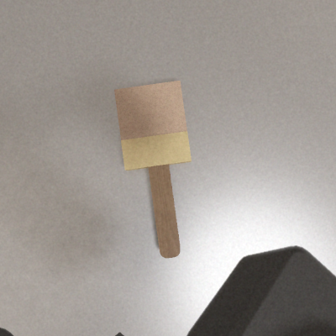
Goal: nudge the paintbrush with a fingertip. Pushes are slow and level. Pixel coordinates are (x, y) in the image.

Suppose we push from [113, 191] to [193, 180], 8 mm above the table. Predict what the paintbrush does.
It slides, and turns counterclockwise by about 35° (seen from above).
